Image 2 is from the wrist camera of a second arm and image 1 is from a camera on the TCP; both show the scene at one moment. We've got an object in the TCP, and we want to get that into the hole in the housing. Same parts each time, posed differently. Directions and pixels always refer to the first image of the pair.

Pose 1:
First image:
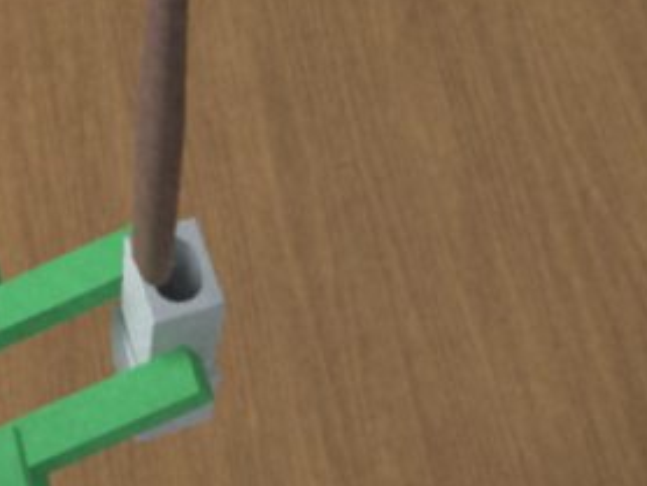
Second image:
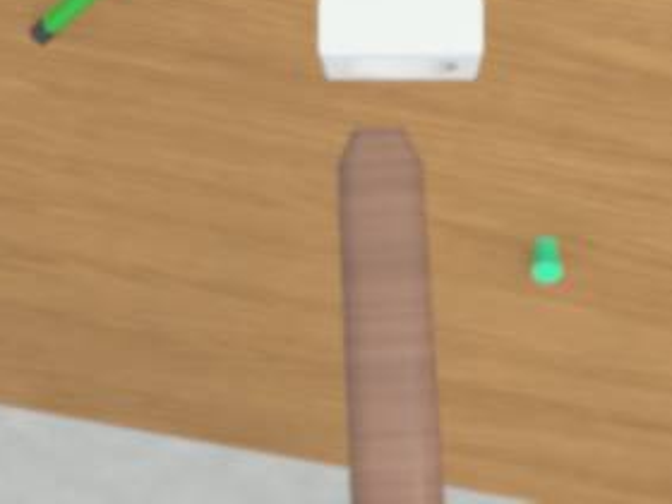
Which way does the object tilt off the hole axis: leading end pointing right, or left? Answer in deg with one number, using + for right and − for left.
0.9

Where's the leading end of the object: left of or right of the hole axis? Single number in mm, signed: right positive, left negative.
-5

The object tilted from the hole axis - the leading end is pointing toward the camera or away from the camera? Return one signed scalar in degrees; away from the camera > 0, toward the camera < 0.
-3.2

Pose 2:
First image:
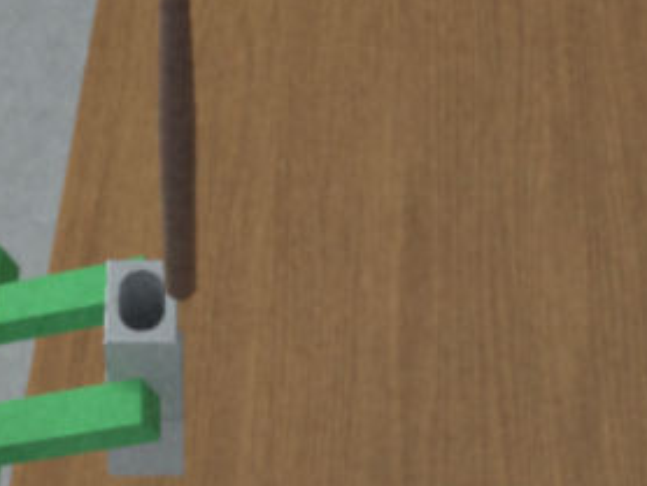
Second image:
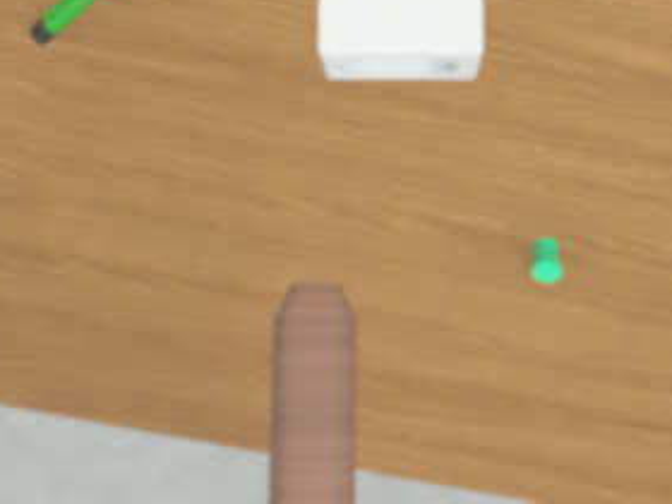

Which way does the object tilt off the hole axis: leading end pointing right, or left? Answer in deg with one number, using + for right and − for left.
0.9

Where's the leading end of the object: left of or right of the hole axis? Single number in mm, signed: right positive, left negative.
8

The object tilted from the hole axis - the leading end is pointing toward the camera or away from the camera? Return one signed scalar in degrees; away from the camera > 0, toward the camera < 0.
-0.2
